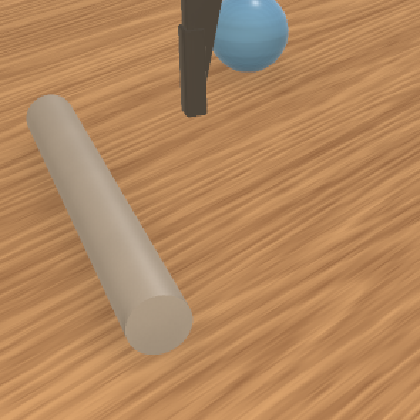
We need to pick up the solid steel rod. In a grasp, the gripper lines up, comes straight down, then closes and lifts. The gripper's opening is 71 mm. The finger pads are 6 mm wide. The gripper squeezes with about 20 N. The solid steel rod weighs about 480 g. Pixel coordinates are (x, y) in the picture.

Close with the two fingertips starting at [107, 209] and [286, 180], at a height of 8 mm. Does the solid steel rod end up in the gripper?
No.
